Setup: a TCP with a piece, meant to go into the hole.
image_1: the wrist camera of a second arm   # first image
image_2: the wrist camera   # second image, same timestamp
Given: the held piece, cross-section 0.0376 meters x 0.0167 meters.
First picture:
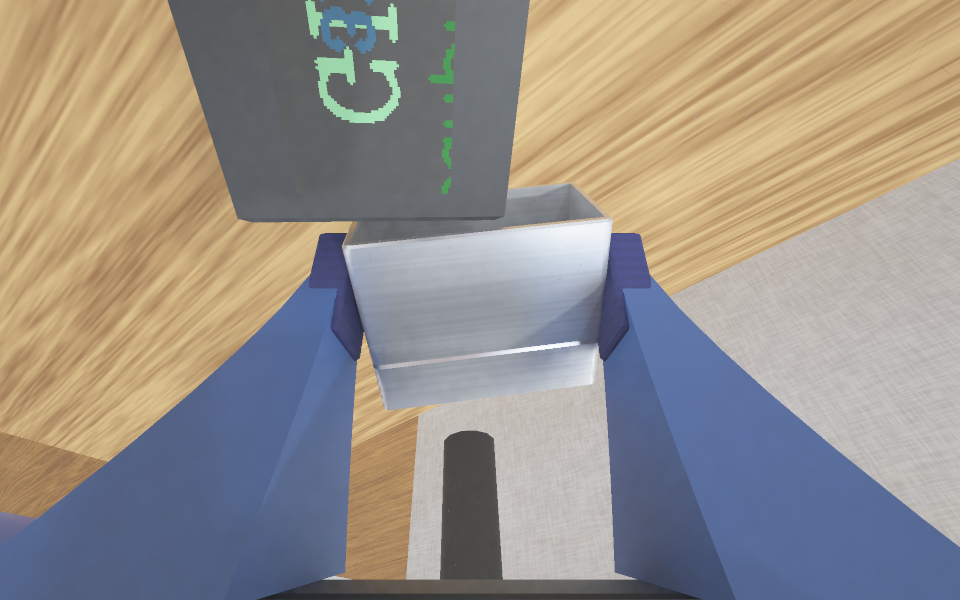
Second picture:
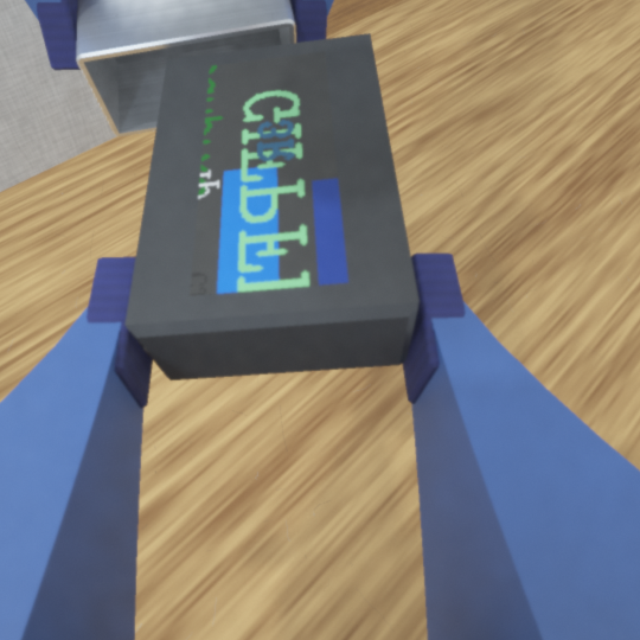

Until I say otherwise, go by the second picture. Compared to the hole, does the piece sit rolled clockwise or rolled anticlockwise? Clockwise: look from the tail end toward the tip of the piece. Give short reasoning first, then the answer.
Across its tip, its midline runs from (187, 94) to (361, 73)
Matched to the hole, that would run from (186, 91) to (361, 76)
So it's rolled about 2° anticlockwise
Answer: anticlockwise
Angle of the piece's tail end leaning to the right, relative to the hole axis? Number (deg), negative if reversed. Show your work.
Tip at (273, 84)
50 mm back along its center line: (275, 293)
If it were straight, that would be at (316, 308)
The difference has a component of 39.6 px to the left
At about 6.44 px/mm, that's 39.6 / 6.44 = 6.1 mm
Its tail end leans asin(6.1 / 50) = 7° that way, so its tip points to the right
Answer: -7
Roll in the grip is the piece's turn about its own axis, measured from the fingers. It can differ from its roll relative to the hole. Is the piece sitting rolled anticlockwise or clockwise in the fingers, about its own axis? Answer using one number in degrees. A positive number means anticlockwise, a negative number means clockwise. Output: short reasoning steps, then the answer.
Across its tip, its midline runs from (187, 94) to (361, 73)
Square in the fingers, that would run from (184, 84) to (360, 83)
So it's rolled about 7° anticlockwise
Answer: 7
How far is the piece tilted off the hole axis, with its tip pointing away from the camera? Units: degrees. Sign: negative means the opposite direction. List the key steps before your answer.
If it were straight, the piece would be seen about 41° from end-on
It's seen about 34° from end-on
Its tail end leans 41 - 34 = 7° nearer to the camera, so its tip points further from the camera
Answer: 7
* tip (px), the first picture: (380, 200)
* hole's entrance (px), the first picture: (473, 209)
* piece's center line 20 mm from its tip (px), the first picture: (368, 60)
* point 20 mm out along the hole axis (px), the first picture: (463, 74)
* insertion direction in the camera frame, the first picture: [0.06, 0.84, 0.53]
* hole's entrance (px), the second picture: (197, 84)
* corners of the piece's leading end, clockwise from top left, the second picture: (176, 61), (362, 37), (361, 105), (196, 124)
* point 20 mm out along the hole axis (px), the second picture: (205, 162)
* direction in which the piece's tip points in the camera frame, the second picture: [-0.02, -0.87, 0.49]
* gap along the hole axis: 3.0 mm
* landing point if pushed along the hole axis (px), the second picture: (270, 73)
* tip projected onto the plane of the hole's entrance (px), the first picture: (383, 218)
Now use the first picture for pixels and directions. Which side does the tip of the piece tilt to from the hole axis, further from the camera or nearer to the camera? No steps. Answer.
further
